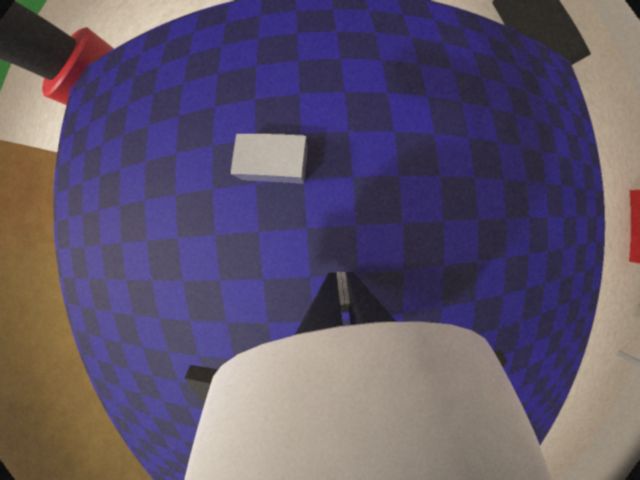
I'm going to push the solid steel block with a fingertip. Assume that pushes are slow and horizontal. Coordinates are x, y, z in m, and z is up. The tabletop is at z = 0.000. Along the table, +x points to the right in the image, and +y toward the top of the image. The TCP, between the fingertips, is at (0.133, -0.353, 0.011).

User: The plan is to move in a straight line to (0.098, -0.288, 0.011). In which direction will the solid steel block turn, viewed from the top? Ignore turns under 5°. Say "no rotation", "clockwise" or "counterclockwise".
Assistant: counterclockwise

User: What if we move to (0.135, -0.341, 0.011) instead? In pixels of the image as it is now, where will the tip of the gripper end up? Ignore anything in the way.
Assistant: (344, 251)

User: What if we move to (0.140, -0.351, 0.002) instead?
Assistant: (352, 267)

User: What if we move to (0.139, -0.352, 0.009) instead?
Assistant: (351, 272)
